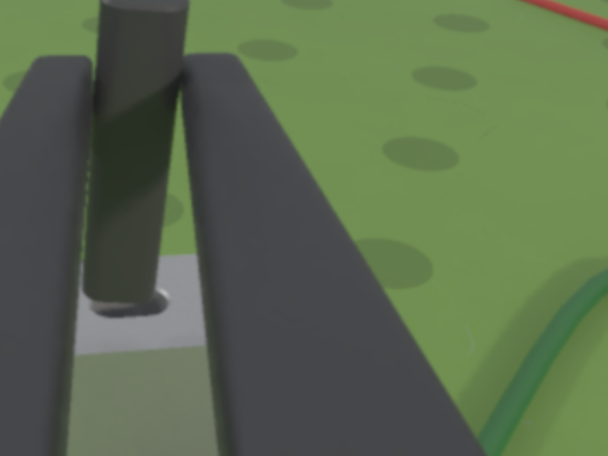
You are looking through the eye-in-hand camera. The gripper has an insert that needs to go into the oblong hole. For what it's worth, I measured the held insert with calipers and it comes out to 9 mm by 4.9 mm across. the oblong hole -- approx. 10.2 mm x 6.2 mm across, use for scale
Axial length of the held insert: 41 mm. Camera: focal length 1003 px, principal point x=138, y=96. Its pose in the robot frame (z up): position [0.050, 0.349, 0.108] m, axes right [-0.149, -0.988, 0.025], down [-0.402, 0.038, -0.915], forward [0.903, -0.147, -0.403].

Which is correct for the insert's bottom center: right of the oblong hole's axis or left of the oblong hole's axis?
Left
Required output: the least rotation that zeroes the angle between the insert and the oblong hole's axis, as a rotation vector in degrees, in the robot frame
[-1, 10, 0]
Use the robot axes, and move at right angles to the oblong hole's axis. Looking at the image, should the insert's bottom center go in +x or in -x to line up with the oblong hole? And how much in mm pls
+x, 6.6 mm
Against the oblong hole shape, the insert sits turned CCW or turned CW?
CW
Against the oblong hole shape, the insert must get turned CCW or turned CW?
CCW
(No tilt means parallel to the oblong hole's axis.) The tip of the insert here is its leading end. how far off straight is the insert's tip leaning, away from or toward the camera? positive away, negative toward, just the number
+10.0°
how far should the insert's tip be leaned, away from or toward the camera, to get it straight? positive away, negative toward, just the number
-10.0°
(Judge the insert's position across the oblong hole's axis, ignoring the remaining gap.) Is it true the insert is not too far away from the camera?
Yes
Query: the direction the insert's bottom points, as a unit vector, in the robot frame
[0.18, 0.03, -0.98]
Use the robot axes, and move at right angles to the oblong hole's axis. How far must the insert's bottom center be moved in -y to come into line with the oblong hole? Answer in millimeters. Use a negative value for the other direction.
2.4
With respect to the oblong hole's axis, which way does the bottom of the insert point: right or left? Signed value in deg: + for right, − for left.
-3.0
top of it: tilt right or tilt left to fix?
left
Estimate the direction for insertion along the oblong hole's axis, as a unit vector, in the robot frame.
[0.00, 0.00, -1.00]
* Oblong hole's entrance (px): x=129, y=301
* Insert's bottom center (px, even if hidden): x=118, y=291
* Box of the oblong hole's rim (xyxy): [90, 286, 168, 316]
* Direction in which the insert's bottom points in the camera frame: [-0.08, 0.83, 0.55]
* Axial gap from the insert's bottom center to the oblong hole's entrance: 6.3 mm
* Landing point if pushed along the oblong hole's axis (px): x=117, y=334
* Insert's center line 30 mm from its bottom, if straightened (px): x=122, y=60
